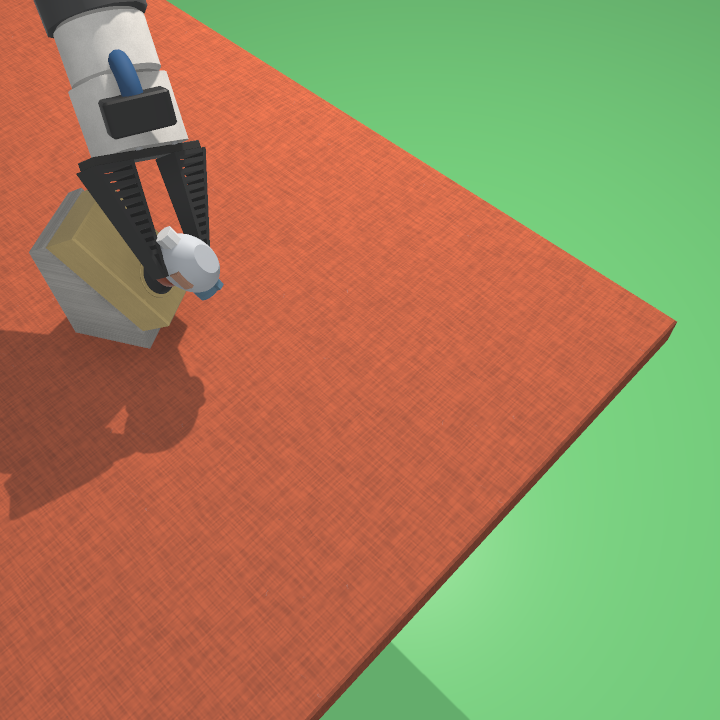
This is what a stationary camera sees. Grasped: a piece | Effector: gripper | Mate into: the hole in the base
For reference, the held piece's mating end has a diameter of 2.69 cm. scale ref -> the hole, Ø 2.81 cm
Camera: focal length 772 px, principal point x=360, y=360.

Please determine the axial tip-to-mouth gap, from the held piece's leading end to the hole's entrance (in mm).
8.0
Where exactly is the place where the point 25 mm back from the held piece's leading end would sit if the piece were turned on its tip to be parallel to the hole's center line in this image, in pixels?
x=185, y=264
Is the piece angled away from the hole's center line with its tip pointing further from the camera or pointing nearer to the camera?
Further
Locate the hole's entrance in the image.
x=158, y=275
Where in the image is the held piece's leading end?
x=162, y=270
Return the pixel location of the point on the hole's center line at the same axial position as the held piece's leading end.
x=166, y=273
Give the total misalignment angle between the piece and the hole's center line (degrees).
4
